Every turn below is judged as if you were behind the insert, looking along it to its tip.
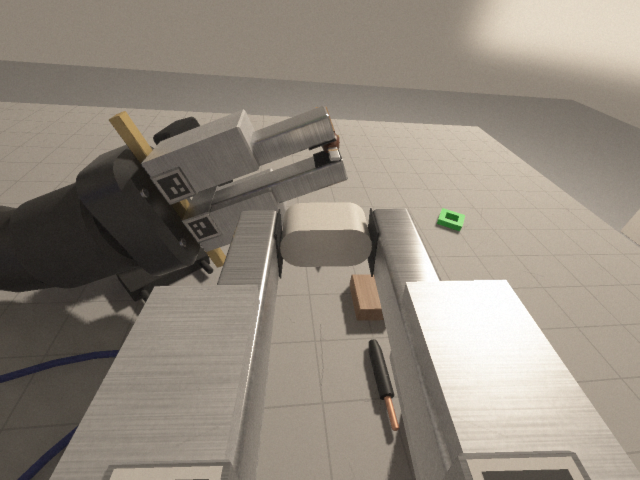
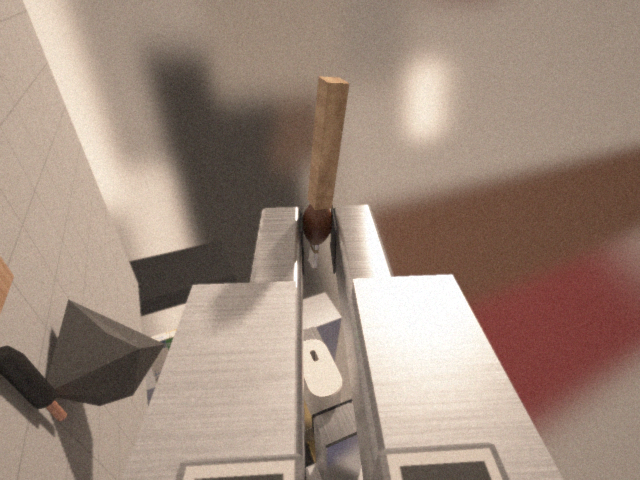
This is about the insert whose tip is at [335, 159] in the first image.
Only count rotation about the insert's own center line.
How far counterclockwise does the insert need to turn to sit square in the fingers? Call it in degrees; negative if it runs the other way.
-17

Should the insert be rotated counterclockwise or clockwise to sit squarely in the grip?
clockwise

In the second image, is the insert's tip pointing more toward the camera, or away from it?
away
